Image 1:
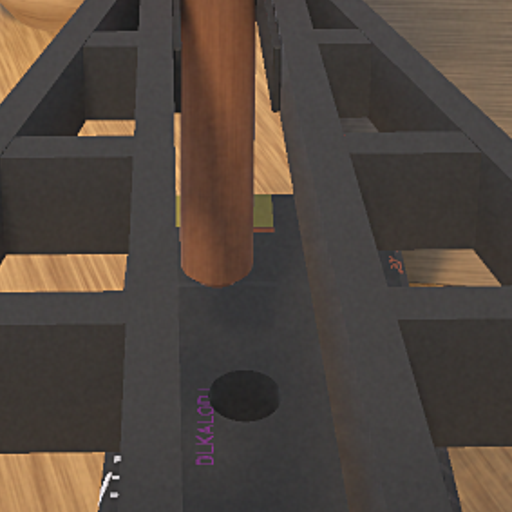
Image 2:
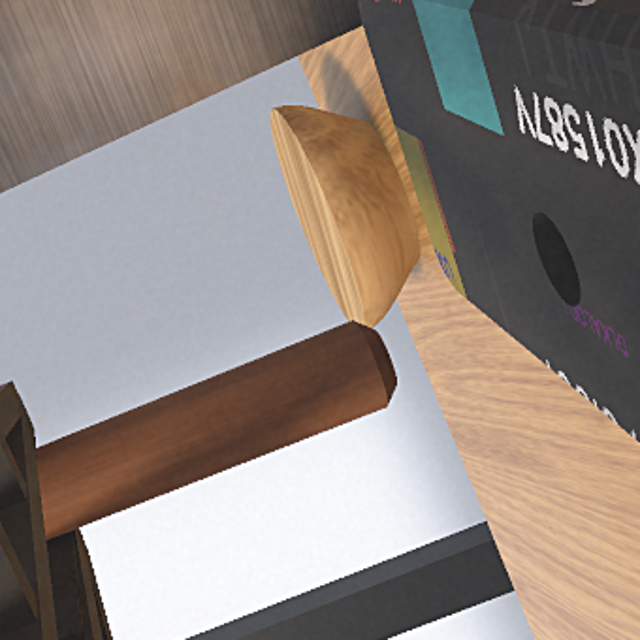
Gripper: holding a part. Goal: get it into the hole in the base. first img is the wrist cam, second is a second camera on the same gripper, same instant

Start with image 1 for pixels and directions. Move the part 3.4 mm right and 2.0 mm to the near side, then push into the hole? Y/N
Yes. It's already straight, so go ahead.
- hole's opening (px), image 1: [244, 395]
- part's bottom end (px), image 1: [216, 273]
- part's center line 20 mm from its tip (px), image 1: [217, 132]
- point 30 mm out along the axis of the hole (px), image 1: [242, 191]
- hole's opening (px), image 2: [556, 259]
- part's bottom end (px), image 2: [385, 357]
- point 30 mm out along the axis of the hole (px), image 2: [250, 388]
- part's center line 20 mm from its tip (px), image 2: [191, 434]
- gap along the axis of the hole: 16.9 mm
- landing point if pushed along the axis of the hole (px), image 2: [556, 286]
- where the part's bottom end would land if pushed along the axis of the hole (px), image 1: [218, 384]

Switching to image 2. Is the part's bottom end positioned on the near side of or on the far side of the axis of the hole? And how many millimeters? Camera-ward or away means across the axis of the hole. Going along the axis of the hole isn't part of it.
far side, 3.2 mm

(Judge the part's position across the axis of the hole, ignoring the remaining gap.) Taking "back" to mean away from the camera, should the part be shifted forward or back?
forward
